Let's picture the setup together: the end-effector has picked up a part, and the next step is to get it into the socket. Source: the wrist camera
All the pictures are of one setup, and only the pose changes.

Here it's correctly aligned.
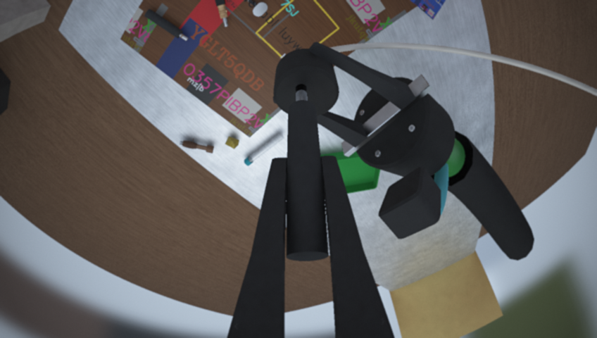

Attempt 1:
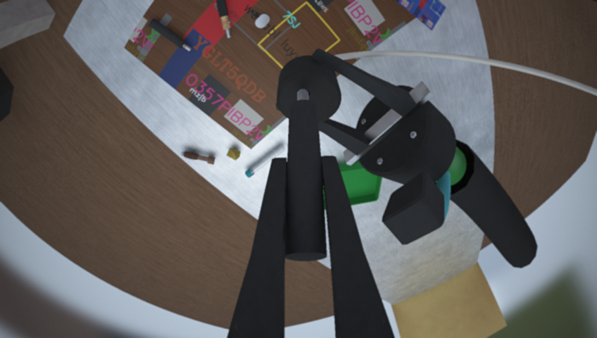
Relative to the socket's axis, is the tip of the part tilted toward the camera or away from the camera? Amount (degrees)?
toward, 4 deg
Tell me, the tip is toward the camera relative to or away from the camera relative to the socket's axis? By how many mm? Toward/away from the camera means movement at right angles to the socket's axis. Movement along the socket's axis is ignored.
toward, 3.5 mm
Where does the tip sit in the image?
[302, 93]
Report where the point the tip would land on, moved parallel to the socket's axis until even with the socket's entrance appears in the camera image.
[302, 88]
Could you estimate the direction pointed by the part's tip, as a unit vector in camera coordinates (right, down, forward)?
[-0.01, -0.82, 0.58]
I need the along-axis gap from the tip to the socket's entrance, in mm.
4.3 mm

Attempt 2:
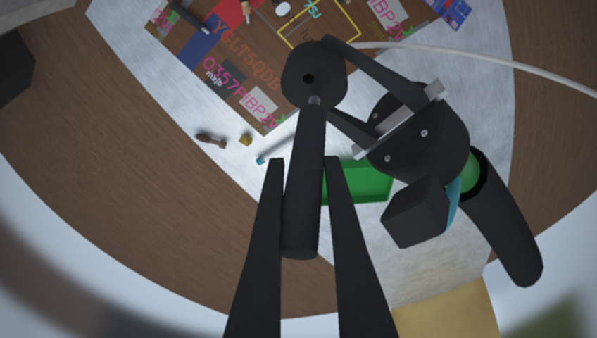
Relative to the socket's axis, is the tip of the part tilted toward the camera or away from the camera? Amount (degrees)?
away, 2 deg
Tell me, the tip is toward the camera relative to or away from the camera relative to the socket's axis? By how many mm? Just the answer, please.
away, 9.2 mm
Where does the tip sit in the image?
[314, 99]
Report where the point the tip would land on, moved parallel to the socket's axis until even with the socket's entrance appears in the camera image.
[315, 94]
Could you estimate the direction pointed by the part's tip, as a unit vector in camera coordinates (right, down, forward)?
[0.11, -0.76, 0.65]
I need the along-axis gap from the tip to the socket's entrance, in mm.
4.6 mm

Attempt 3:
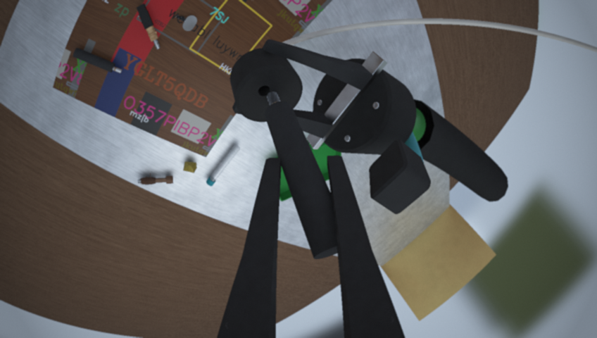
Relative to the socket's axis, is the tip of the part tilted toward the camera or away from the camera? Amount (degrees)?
toward, 1 deg
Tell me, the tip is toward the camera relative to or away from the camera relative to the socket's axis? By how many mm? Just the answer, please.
away, 4.7 mm
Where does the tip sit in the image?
[272, 95]
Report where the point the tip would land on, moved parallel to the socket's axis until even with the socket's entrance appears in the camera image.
[271, 95]
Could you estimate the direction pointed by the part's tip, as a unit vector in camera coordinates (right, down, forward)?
[-0.31, -0.78, 0.54]
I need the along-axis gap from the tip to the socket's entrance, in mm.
0.3 mm

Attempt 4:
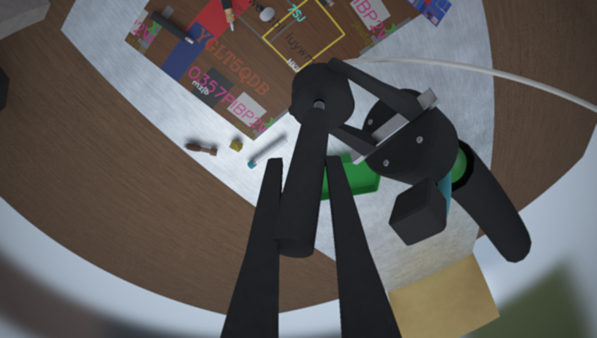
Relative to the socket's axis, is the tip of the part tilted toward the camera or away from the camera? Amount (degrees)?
away, 11 deg
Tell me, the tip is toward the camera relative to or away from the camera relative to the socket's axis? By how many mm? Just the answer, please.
toward, 1.3 mm
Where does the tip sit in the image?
[319, 105]
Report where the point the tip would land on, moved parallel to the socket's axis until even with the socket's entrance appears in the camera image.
[318, 101]
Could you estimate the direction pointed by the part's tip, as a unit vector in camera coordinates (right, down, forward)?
[0.16, -0.70, 0.70]
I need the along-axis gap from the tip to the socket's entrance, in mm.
3.3 mm

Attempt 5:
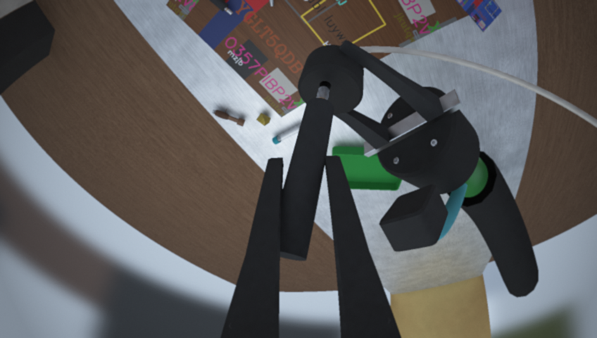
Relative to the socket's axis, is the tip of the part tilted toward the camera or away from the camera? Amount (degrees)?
0 deg
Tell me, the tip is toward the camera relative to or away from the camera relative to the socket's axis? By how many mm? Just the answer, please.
toward, 1.9 mm
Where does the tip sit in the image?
[323, 90]
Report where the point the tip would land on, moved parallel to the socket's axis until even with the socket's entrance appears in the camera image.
[325, 82]
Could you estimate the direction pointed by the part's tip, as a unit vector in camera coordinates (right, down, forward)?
[0.20, -0.83, 0.51]
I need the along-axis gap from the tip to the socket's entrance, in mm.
6.3 mm
